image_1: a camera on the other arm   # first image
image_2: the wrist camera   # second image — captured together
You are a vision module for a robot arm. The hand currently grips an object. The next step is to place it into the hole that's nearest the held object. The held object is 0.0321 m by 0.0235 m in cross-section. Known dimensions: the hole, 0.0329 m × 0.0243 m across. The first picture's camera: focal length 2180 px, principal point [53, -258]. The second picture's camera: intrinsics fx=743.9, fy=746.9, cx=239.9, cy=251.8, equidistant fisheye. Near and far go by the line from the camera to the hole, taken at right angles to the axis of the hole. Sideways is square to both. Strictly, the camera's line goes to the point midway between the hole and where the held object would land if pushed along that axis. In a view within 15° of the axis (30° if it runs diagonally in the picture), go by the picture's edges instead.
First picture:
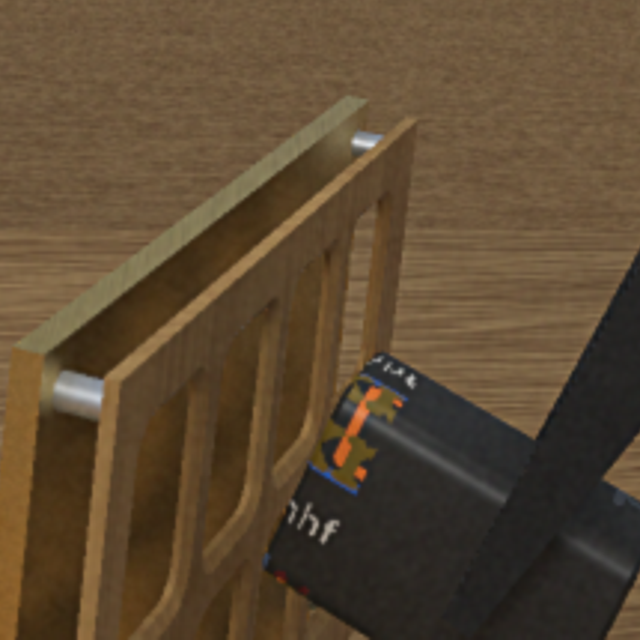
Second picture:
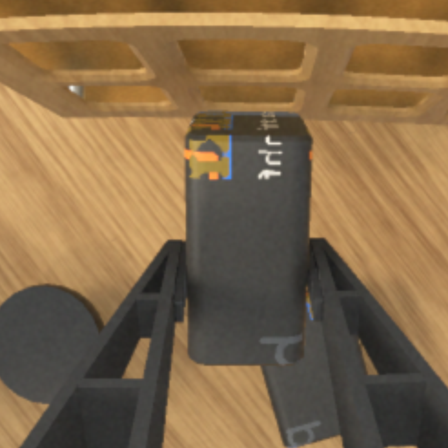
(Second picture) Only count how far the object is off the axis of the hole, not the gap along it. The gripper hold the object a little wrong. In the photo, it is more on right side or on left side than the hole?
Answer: Right side
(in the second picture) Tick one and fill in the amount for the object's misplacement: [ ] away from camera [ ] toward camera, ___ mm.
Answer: Away from camera, 1.0 mm
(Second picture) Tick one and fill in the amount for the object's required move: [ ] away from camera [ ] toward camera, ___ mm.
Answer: Toward camera, 1.0 mm
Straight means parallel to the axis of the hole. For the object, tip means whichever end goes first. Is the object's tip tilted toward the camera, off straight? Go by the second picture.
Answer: Yes.
